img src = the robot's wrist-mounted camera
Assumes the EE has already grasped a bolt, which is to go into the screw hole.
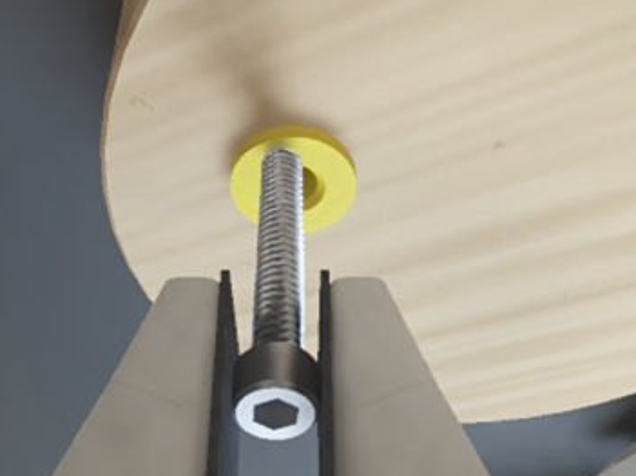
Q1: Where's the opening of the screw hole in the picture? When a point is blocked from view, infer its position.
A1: [293, 188]

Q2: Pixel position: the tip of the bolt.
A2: [282, 164]

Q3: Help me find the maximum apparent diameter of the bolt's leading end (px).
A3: 41

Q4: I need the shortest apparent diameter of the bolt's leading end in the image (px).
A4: 36

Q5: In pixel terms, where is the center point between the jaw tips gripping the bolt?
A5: [277, 327]

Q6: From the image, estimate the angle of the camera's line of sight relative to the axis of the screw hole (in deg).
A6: 43.1

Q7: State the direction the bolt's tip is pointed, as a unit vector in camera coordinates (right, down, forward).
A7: [0.00, -0.78, 0.63]

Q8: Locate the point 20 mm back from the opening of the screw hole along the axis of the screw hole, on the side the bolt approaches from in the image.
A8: [292, 353]

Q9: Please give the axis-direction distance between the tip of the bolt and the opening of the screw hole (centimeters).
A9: 0.14

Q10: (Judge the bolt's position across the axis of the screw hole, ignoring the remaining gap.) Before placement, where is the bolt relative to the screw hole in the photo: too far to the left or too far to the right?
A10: It's too far to the left.

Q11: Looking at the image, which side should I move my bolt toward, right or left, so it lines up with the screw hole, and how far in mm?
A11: Right, 1.1 mm

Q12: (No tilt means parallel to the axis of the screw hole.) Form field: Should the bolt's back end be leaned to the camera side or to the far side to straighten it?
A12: The back end should be leaned 9.5° to the far side.

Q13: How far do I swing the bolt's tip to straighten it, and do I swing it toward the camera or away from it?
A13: 9.5°, toward the camera

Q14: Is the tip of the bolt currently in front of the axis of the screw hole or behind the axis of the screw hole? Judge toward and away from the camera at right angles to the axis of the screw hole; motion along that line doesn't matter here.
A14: in front

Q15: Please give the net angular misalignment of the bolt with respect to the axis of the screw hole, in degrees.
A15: 9.5
